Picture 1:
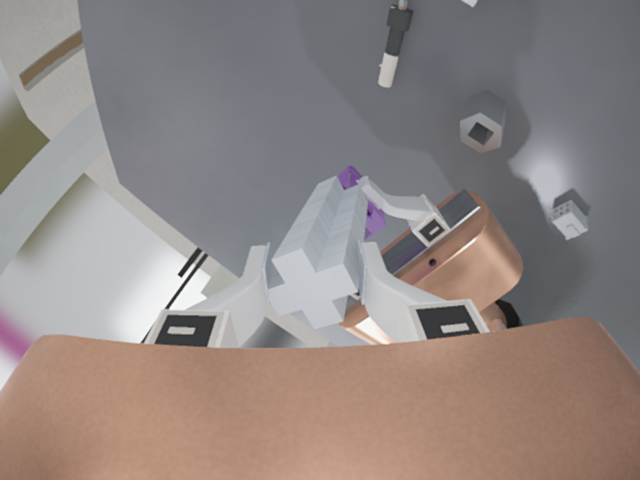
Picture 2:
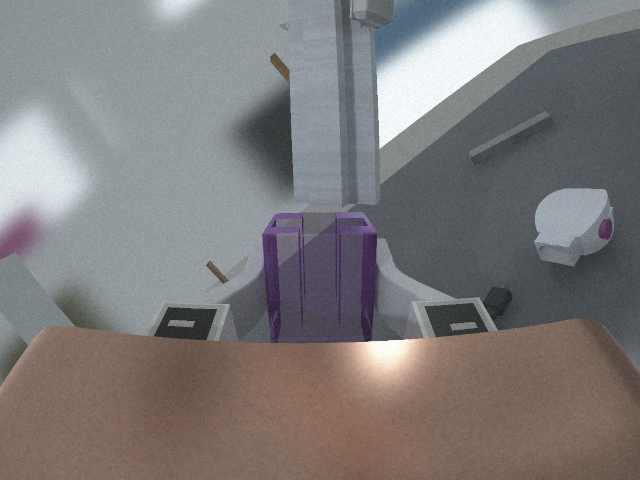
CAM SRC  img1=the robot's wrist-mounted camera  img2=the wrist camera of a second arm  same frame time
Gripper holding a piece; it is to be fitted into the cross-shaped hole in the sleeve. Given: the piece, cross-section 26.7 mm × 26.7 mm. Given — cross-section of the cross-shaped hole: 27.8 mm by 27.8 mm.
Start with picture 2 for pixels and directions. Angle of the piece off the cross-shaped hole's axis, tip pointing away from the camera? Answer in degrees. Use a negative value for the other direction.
-2
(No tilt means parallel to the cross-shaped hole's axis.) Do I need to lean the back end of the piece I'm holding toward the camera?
Yes.
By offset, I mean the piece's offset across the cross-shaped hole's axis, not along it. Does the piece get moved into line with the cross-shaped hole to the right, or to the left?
left
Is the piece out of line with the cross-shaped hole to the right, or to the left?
right
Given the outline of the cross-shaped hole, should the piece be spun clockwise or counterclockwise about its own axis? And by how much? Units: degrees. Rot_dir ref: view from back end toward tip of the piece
counterclockwise, 19°
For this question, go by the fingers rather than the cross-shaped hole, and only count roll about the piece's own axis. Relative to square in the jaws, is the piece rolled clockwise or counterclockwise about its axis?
counterclockwise
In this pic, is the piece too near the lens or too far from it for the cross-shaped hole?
Too far
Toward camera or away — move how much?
11.2 mm toward the camera.
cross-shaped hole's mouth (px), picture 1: (346, 222)
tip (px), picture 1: (339, 203)
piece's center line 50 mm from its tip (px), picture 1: (323, 248)
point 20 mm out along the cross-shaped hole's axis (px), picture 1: (343, 238)
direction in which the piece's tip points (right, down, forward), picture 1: [0.17, -0.43, 0.89]
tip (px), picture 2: (337, 201)
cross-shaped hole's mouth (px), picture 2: (319, 222)
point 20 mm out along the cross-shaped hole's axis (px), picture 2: (318, 154)
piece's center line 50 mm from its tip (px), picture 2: (332, 52)
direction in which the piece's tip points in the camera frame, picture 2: [0.04, 0.97, 0.24]
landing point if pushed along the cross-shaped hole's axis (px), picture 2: (337, 214)
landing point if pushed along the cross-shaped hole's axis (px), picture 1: (339, 200)
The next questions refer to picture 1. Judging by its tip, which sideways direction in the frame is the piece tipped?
Right
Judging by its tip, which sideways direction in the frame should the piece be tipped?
Left
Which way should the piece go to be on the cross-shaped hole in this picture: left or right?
right
